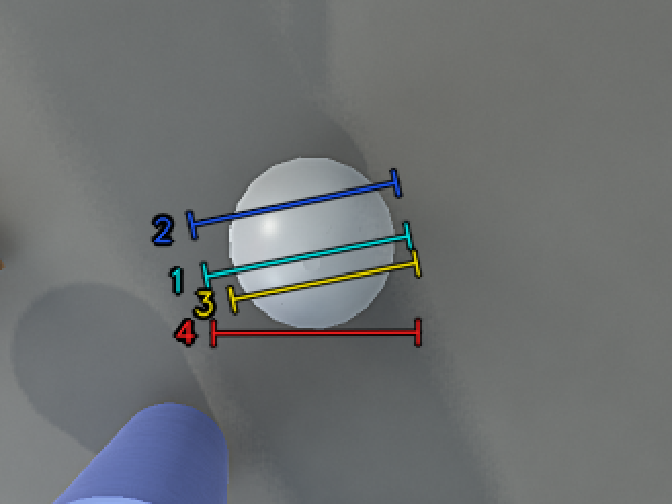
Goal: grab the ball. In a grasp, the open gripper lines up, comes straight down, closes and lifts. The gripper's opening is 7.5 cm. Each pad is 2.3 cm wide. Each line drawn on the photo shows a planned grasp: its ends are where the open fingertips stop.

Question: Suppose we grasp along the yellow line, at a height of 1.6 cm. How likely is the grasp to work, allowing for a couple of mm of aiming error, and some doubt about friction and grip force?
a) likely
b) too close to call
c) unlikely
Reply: a
